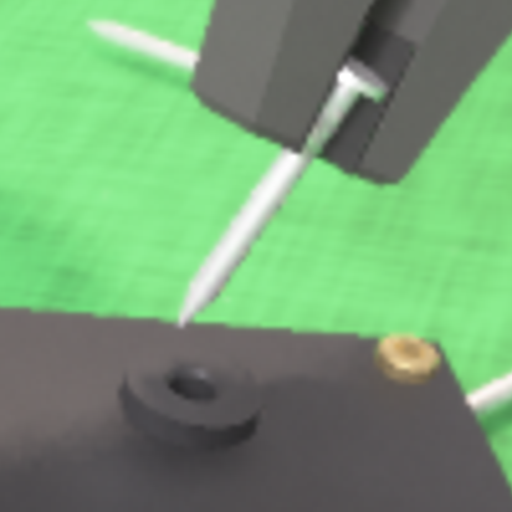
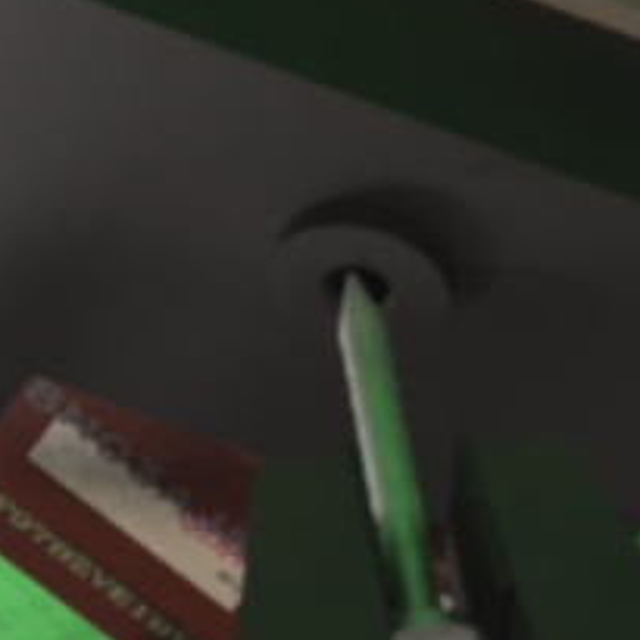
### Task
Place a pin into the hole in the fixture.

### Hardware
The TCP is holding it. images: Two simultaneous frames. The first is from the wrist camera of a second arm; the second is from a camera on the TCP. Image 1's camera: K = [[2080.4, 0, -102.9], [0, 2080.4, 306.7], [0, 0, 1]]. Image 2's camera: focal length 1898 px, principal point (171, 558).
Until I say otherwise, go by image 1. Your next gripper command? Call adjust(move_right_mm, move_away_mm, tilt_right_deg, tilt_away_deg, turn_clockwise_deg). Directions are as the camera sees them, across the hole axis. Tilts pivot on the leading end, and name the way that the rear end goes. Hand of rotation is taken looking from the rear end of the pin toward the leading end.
adjust(3.0, -4.7, -19, -11, 0)
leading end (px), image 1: (178, 326)
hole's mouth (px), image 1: (194, 384)
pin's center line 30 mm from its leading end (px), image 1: (345, 86)
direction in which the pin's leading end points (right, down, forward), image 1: [-0.49, 0.78, 0.40]
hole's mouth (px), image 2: (357, 292)
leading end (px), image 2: (351, 275)
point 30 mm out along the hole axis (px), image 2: (258, 611)
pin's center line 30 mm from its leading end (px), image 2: (420, 624)
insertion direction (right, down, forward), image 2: [0.28, -0.80, 0.52]
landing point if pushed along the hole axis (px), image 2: (362, 242)
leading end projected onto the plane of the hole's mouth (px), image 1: (172, 352)

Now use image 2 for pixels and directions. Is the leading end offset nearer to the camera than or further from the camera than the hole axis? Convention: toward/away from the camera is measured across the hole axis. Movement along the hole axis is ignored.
nearer
